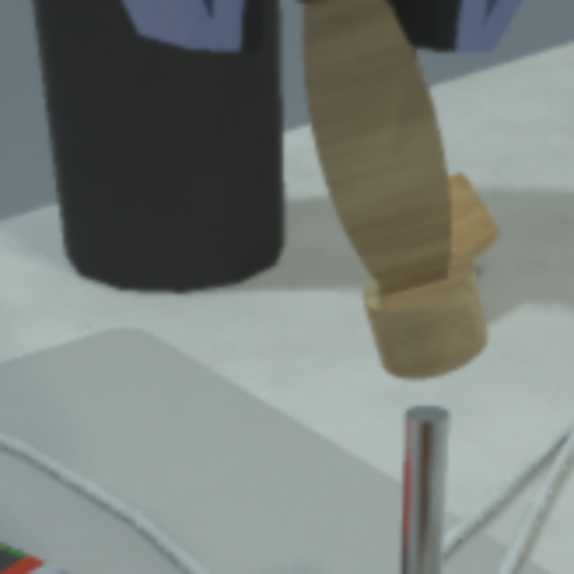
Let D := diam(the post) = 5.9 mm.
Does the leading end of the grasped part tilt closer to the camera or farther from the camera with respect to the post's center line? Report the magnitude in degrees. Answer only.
Farther, 10°

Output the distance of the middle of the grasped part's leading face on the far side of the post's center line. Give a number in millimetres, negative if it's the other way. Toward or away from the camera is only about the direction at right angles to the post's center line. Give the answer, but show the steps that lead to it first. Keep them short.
Leading end at [435, 350], post at [427, 413]
Gap along the axis ≈ 13.6 mm
Pushed straight on, it lands at [430, 459]
Its miss has a component of 45.2 px closer to the camera
Scale that way ≈ 3.03 px/mm
Offset = 45.2 / 3.03 = 14.9 mm
=> -14.9

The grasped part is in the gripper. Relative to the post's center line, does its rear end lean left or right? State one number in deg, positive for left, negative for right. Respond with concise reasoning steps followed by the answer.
Leading end at [435, 350]
30 mm back along its center line: [366, 94]
If it were straight, that would be at [446, 70]
The difference has a component of 78.1 px left
At about 9.71 px/mm, that's 78.1 / 9.71 = 8.0 mm
Its rear end leans asin(8.0 / 30) = 15° that way, so its leading end points right
=> 15

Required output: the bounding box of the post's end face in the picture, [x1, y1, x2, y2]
[405, 405, 449, 422]

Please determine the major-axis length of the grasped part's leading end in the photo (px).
111 px

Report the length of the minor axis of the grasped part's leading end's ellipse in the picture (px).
52 px

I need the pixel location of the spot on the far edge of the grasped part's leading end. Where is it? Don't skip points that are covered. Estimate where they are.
[433, 324]

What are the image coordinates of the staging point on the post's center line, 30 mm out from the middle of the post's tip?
[436, 175]

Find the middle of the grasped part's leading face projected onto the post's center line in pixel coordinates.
[431, 311]
